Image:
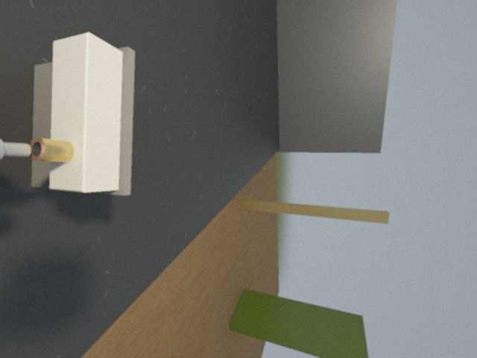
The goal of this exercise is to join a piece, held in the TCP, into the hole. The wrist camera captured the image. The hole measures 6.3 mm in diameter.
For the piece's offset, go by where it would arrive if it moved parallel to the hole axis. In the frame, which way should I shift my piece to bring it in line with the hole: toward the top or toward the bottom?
top

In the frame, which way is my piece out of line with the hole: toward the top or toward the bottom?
bottom

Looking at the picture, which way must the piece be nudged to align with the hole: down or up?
Up

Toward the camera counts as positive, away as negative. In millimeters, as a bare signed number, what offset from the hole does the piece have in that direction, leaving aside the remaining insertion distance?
-2.9

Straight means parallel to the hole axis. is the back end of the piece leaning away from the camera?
no

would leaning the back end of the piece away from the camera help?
yes

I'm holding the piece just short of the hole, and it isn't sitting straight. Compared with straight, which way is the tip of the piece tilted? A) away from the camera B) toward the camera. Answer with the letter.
A
